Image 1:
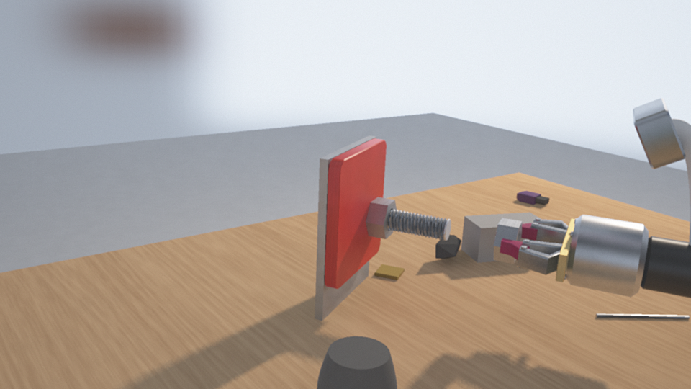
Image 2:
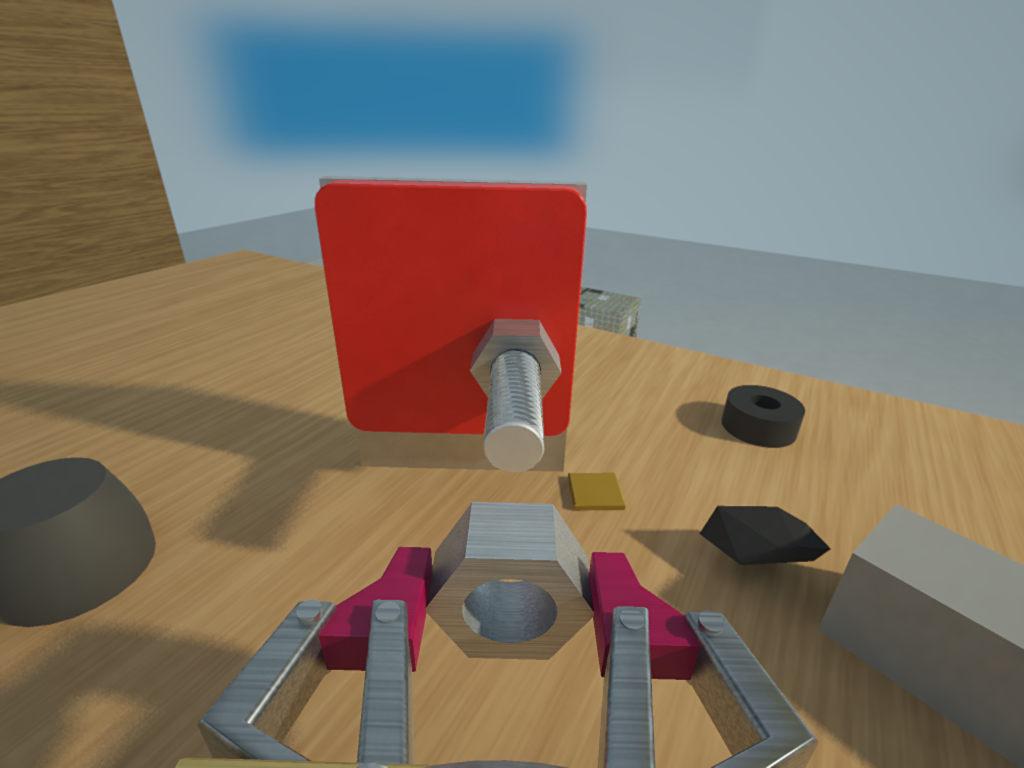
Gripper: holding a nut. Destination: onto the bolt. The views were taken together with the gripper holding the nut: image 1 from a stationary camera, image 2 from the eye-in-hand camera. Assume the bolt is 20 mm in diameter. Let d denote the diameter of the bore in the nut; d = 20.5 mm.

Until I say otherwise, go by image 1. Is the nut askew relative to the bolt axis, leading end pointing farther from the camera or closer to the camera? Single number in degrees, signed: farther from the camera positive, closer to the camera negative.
0.0

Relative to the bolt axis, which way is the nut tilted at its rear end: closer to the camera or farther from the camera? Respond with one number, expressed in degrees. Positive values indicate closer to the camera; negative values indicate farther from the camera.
0.0

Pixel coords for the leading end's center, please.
[497, 238]

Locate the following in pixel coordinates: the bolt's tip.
[448, 230]

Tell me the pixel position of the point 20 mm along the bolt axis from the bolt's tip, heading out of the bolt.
[470, 234]

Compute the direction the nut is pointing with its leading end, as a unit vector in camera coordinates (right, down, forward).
[-0.91, -0.16, 0.37]

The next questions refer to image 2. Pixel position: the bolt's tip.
[513, 449]

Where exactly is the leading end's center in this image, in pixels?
[511, 552]

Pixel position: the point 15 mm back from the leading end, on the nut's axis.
[509, 604]

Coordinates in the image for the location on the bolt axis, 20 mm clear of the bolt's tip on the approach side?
[512, 491]

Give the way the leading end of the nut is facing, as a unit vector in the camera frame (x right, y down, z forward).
[0.02, -0.48, 0.88]

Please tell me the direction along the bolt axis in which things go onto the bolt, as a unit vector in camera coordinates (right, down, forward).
[0.02, -0.48, 0.88]

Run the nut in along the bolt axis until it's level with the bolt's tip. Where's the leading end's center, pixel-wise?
[513, 449]

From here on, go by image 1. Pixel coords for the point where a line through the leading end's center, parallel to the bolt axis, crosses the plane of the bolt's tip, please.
[448, 229]
